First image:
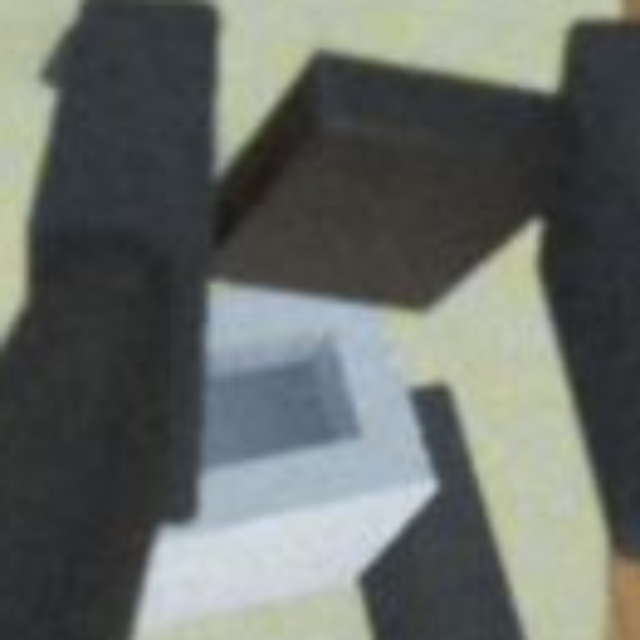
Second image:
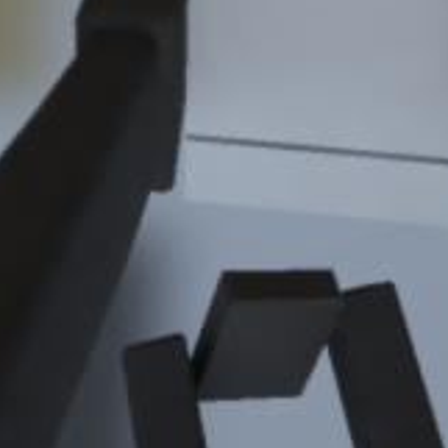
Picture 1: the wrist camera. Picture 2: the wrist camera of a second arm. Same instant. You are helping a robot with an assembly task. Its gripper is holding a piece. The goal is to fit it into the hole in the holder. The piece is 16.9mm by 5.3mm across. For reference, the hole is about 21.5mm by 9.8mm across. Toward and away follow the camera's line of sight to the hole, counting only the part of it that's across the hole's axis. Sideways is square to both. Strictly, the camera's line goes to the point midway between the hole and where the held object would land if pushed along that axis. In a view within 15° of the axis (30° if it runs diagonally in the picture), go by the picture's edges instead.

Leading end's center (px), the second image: [284, 284]
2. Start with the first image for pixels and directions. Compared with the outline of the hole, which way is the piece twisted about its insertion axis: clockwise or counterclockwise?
It's twisted clockwise.
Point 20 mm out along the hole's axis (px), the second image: [304, 249]
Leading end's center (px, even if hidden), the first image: [307, 264]
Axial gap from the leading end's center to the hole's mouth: 29 mm
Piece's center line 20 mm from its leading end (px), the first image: [427, 138]
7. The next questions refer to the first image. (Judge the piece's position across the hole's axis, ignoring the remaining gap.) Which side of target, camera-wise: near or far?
Far.
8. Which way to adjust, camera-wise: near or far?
Near.
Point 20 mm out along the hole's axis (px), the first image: [262, 320]
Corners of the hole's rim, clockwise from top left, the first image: [91, 370], [329, 323], [364, 437], [115, 490]
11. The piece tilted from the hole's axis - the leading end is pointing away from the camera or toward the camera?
Toward
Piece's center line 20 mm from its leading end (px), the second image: [249, 367]
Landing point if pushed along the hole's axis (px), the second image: [299, 141]
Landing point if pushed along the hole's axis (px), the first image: [248, 393]
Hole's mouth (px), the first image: [227, 404]
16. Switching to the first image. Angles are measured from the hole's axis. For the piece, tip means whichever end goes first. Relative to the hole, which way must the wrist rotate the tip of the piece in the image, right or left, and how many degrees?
Right, 9.7 degrees
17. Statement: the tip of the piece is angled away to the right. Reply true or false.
false
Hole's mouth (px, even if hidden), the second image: [316, 146]
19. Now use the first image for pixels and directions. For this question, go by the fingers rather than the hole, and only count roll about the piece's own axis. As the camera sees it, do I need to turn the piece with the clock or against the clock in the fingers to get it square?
with
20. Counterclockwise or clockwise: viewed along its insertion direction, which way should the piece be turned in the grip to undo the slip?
It should be turned clockwise in the grip.
